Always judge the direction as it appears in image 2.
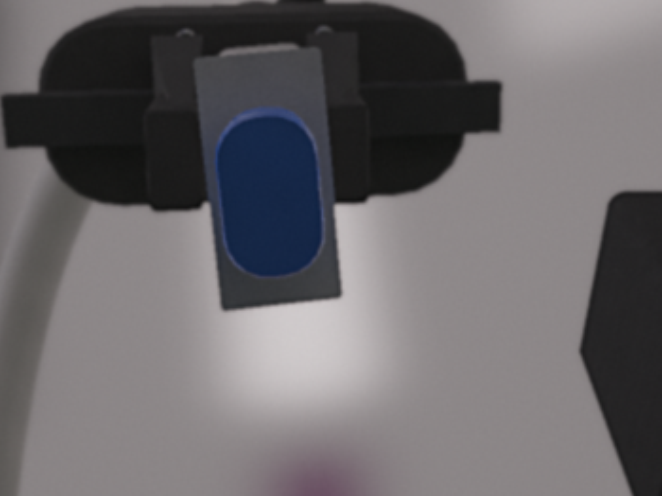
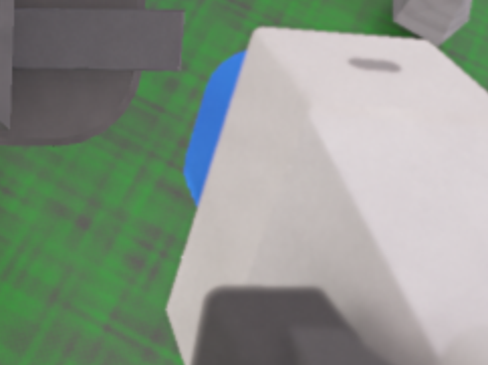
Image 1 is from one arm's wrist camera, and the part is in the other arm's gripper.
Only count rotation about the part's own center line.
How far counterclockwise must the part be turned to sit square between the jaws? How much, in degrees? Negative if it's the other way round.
+3.8
